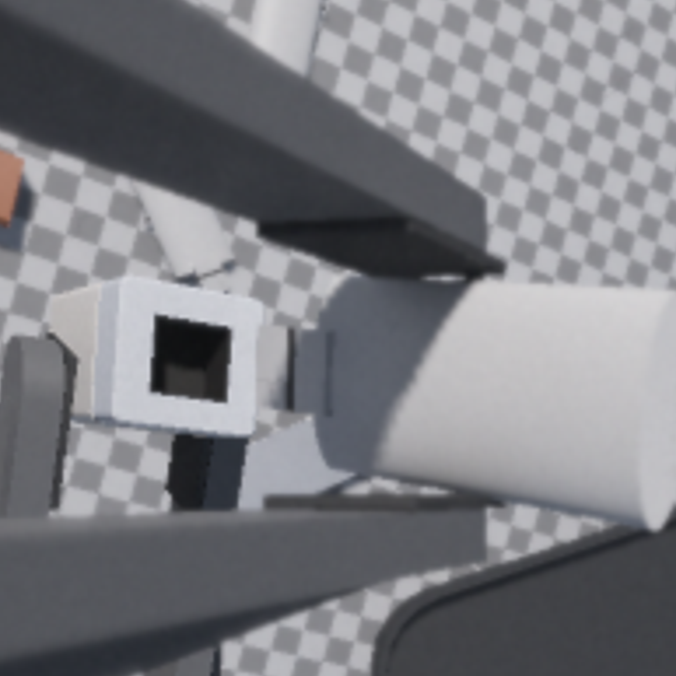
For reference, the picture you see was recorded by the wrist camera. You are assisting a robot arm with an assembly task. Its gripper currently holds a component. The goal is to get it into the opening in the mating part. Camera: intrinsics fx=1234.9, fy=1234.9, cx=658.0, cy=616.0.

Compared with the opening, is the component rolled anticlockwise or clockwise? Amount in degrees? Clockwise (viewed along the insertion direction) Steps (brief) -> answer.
Across its leading end, its midline runs from (286, 405) to (288, 329)
Matched to the opening, that would run from (283, 405) to (291, 329)
So it's rolled about 5° anticlockwise
=> 5° anticlockwise
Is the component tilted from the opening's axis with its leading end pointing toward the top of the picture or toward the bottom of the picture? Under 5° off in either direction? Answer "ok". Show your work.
Leading end at (287, 367)
30 mm back along its center line: (497, 392)
If it were straight, that would be at (425, 360)
The difference has a component of 39.1 px toward the bottom of the picture
At about 11.64 px/mm, that's 39.1 / 11.64 = 3.4 mm
Its tail end leans asin(3.4 / 30) = 7° that way, so its leading end points toward the top of the picture
=> up
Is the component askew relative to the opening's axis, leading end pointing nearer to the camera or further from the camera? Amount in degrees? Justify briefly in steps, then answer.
If it were straight, the component would be seen about 22° from end-on
It's seen about 37° from end-on
Its tail end leans 37 - 22 = 15° further from the camera, so its leading end points nearer to the camera
=> 15° nearer
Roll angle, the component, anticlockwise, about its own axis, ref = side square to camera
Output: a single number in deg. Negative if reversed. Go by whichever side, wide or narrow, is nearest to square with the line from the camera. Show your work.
Across its leading end, its midline runs from (286, 405) to (288, 329)
Square to the camera, that would run from (285, 405) to (290, 329)
So it's rolled about 3° anticlockwise
=> 3
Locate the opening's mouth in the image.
(191, 359)
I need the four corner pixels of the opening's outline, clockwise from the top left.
(156, 315), (231, 329), (225, 401), (151, 391)
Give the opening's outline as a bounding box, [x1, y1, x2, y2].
[151, 315, 231, 401]
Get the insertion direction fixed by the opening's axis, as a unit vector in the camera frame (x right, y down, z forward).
[-0.62, -0.13, 0.77]
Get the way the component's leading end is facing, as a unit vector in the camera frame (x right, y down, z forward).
[-0.80, -0.19, 0.57]
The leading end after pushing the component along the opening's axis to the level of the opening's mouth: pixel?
(195, 372)
